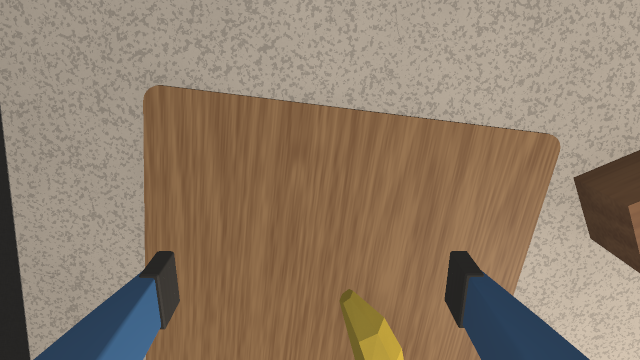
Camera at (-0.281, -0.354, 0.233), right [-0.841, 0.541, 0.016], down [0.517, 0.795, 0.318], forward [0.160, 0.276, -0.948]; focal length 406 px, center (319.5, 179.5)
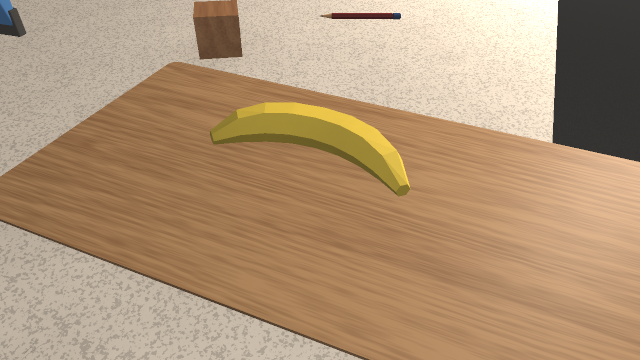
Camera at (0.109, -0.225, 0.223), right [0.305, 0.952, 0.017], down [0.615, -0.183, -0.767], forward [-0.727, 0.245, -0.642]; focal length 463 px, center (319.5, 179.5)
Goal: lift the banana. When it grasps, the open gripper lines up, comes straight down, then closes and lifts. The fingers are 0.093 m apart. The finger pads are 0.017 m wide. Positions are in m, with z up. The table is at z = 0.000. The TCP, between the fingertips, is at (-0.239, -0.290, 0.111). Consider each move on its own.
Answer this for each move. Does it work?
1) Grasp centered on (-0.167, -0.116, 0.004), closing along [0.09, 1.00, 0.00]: Yes
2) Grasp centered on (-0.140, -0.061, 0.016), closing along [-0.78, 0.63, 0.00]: No
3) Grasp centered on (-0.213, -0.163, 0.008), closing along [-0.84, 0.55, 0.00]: Yes
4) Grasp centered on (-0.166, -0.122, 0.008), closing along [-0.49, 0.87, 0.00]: Yes
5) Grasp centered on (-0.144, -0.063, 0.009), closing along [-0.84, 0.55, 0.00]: No
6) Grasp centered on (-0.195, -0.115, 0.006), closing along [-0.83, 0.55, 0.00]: Yes
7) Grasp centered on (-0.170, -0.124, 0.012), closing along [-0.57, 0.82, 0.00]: Yes
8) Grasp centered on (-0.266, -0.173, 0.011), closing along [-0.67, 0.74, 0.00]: No
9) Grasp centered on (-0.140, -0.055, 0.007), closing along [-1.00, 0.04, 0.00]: No
